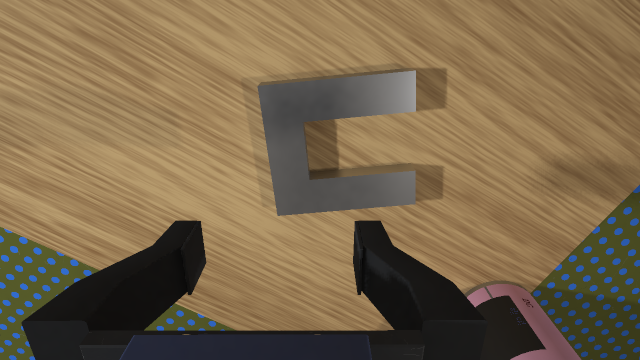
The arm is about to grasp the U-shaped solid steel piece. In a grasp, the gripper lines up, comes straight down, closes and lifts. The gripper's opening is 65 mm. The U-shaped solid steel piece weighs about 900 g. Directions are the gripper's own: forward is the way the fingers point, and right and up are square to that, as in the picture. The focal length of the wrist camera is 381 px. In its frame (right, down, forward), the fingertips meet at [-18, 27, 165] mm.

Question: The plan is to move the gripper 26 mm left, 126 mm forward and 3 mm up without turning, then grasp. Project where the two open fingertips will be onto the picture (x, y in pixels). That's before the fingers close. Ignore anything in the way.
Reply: [215, 146] and [303, 146]

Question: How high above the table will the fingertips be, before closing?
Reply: 9 mm

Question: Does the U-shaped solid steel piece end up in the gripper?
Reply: No.
